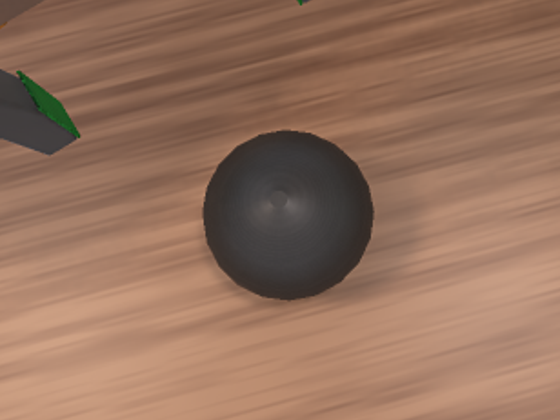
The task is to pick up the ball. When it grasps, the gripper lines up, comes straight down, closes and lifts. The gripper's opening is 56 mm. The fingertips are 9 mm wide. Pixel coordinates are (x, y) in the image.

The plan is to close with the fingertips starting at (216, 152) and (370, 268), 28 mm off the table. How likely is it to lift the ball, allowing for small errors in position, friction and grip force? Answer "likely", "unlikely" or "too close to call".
likely
